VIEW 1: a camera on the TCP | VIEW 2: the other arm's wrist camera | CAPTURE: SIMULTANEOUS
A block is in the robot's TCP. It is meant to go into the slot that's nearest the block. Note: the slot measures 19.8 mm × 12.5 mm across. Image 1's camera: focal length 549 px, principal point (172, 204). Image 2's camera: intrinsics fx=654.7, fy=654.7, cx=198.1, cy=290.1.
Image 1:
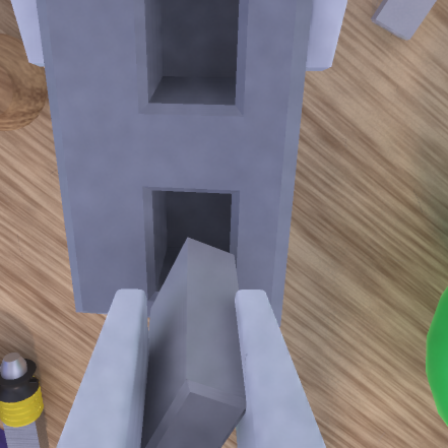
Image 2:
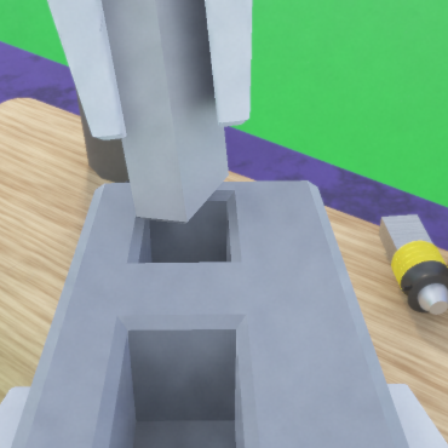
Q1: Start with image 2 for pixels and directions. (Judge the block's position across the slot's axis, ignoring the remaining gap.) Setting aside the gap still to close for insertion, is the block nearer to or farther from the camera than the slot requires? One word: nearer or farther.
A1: farther
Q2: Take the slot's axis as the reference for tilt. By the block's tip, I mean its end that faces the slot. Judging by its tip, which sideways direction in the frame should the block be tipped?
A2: Left
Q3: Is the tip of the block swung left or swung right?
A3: It's swung right.
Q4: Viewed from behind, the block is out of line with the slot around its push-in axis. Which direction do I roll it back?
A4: Counterclockwise
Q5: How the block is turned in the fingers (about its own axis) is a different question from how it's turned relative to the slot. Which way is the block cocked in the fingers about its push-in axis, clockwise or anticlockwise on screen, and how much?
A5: clockwise, 23.9°
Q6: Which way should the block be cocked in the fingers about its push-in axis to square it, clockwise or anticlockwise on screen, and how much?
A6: anticlockwise, 23.9°
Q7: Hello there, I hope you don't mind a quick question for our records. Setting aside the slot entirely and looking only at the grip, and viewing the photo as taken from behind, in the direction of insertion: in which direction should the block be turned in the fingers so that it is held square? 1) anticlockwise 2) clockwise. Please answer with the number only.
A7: 1
